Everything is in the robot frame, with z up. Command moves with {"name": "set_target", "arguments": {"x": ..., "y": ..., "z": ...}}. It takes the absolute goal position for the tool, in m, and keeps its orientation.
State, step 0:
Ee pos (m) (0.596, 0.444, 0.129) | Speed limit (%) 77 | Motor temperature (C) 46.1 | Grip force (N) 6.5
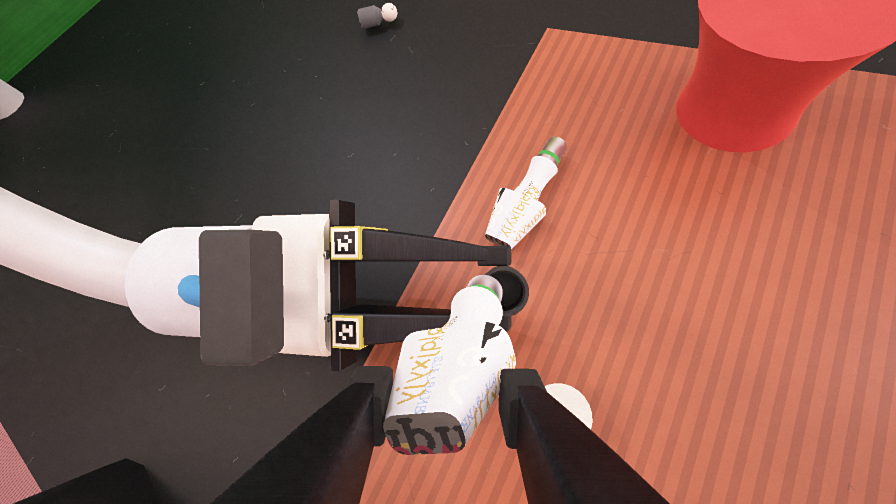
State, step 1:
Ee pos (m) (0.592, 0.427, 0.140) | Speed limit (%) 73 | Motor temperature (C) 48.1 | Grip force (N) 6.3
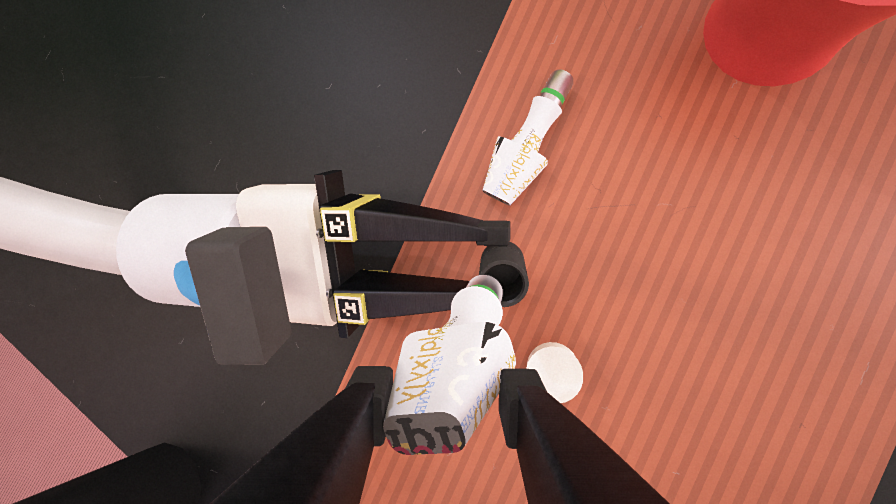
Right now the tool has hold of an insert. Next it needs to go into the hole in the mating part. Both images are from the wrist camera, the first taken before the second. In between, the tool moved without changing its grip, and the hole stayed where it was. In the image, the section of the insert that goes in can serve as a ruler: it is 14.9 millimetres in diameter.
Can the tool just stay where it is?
{"name": "set_target", "arguments": {"x": 0.592, "y": 0.427, "z": 0.140}}
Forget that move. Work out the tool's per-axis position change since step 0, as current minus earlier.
(-0.004, -0.017, 0.011)
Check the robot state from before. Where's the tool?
(0.592, 0.427, 0.140)
